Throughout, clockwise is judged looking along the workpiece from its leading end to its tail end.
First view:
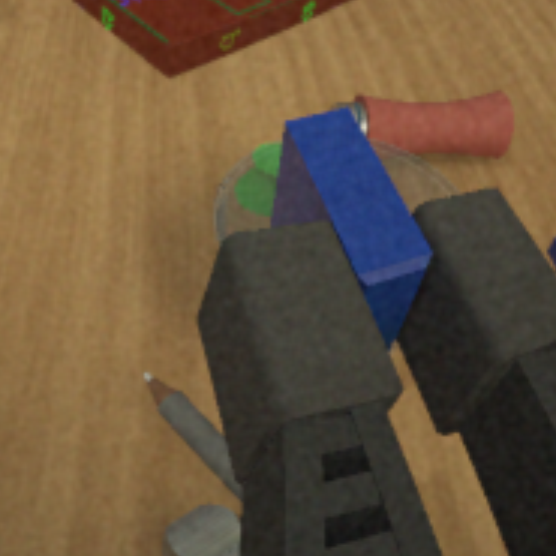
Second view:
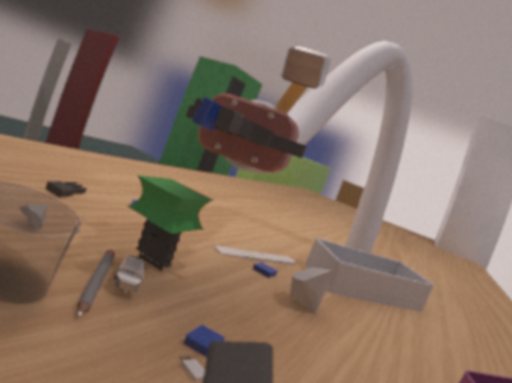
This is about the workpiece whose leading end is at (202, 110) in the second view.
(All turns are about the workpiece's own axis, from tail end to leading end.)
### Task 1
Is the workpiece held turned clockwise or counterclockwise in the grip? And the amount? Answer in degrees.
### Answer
8.0 degrees clockwise

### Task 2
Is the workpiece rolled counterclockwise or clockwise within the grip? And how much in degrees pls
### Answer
8.0 degrees clockwise
